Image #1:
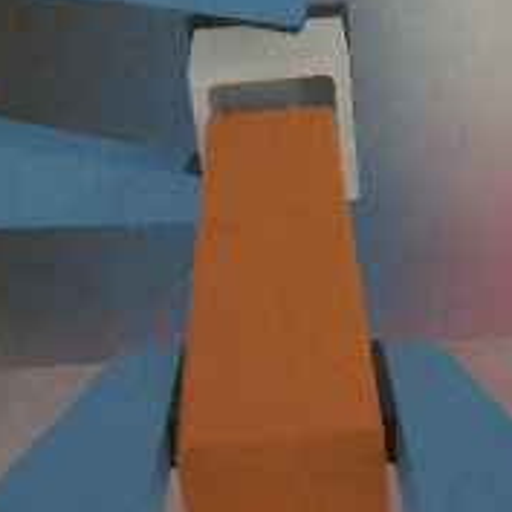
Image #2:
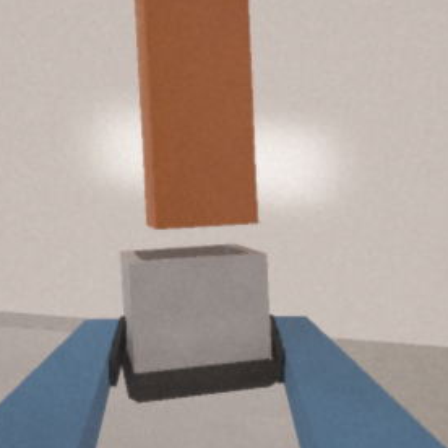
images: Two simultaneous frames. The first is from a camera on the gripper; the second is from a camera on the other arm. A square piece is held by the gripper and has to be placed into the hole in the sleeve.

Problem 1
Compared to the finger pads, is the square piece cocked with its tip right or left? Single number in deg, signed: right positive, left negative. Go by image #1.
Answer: -1
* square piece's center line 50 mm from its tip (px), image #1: (282, 341)
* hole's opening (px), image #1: (276, 137)
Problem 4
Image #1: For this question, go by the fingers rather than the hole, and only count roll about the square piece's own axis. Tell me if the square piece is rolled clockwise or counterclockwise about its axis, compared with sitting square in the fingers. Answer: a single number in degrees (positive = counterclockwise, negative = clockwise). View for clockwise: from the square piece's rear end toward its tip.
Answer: 5
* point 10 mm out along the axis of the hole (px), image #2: (185, 205)
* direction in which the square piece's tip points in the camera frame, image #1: [-0.06, -0.45, 0.89]
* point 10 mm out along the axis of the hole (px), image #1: (277, 163)
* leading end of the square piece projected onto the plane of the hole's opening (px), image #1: (275, 152)
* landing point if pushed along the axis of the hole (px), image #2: (200, 251)
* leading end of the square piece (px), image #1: (275, 167)
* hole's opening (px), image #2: (187, 252)
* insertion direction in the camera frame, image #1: [-0.06, -0.45, 0.89]
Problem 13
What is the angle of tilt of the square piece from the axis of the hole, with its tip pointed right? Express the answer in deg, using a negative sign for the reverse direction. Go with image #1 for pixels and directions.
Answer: 0
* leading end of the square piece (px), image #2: (199, 224)
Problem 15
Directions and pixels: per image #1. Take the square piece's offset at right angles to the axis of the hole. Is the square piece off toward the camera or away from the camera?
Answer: away from the camera
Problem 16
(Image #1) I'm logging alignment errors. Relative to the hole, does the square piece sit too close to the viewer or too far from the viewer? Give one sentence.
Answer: It sits too far from the viewer.
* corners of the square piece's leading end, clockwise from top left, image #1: (206, 117), (332, 105), (341, 214), (221, 226)
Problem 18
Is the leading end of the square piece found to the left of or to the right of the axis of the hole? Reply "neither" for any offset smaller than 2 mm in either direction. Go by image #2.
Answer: right
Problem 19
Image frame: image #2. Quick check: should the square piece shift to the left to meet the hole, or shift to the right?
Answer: It should shift to the left.
